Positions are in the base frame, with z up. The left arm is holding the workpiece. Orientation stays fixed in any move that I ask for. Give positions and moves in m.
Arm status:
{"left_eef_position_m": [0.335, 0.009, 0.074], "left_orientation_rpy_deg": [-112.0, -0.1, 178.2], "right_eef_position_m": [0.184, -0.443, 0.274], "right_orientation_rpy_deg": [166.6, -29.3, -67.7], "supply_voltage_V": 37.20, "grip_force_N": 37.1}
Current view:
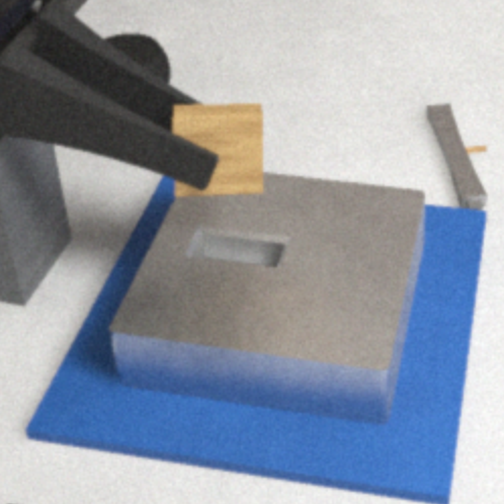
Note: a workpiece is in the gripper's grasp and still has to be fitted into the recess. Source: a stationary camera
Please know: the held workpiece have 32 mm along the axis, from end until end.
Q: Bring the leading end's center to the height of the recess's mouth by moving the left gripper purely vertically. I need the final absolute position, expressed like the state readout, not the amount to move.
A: [0.335, 0.009, 0.047]

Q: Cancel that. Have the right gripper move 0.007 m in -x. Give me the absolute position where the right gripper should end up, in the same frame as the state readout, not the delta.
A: [0.177, -0.443, 0.274]
